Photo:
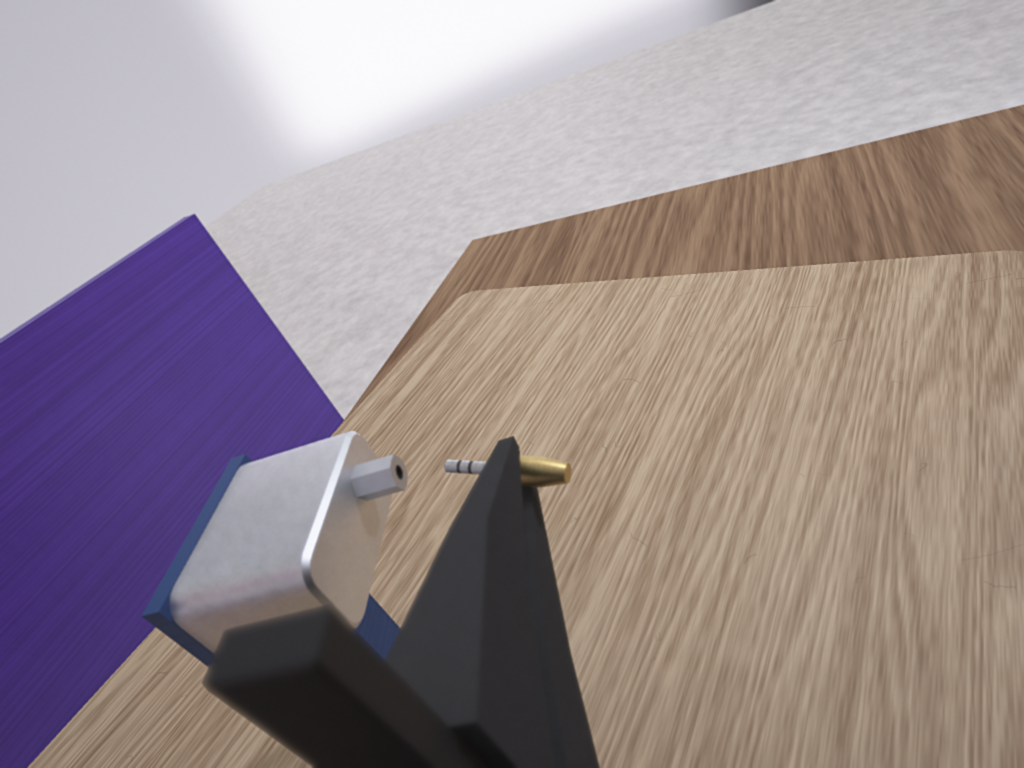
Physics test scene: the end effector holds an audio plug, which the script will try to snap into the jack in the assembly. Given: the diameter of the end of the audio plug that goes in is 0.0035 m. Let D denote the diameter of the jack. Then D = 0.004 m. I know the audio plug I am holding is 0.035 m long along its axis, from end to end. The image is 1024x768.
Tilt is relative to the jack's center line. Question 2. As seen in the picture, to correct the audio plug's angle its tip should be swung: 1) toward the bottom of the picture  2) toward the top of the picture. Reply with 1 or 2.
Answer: 1

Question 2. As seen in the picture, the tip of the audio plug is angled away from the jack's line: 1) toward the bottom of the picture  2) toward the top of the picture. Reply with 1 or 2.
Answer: 2

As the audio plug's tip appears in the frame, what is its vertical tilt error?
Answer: Tip tilted up

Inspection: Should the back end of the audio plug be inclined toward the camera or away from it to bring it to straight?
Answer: The back end should be inclined 12° away from the camera.

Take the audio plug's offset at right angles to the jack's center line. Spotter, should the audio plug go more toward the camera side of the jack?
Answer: Yes

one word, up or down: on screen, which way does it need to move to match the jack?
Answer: up
